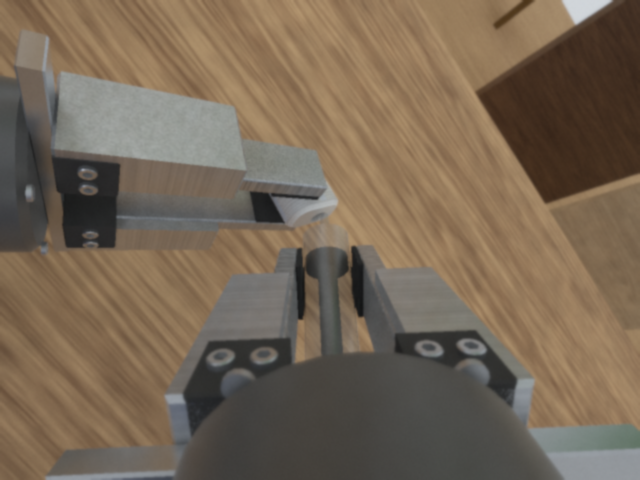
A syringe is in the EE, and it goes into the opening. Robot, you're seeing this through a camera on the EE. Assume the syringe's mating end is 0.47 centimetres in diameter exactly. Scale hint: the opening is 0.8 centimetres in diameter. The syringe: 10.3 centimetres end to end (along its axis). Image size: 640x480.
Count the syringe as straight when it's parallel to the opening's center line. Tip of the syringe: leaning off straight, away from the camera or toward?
Away
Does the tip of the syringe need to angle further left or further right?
Further left
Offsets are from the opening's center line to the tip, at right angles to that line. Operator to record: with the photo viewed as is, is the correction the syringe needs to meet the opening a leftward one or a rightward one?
Leftward
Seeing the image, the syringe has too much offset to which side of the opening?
The right
